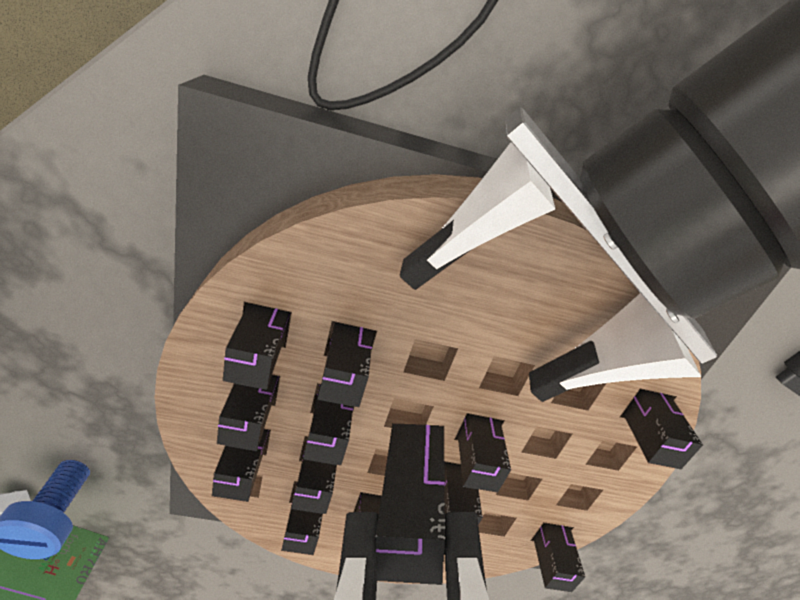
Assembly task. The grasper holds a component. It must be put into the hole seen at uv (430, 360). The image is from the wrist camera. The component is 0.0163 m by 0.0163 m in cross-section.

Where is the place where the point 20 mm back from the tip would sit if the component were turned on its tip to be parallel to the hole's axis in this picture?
[419, 500]
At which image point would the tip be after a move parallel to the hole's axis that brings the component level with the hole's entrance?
[415, 335]
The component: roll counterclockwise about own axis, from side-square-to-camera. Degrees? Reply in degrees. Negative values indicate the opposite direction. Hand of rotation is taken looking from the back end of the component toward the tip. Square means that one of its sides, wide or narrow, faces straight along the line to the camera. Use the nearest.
3
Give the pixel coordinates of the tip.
[418, 444]
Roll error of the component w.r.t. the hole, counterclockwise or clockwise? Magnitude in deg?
16 degrees counterclockwise
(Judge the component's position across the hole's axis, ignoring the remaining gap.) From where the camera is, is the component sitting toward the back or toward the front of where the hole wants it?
front
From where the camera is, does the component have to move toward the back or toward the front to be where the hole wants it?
back
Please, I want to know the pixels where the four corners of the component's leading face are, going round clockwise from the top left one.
[392, 423], [444, 425], [442, 465], [392, 462]
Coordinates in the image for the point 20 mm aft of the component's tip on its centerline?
[414, 494]
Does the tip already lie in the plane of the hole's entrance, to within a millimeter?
No
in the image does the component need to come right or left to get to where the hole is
right
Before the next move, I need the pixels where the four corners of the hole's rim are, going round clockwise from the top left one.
[415, 338], [458, 348], [444, 381], [403, 372]
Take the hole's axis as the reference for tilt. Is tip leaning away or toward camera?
away
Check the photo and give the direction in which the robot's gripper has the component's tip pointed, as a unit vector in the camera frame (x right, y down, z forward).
[0.06, -0.43, 0.90]
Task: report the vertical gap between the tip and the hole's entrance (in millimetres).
57.6
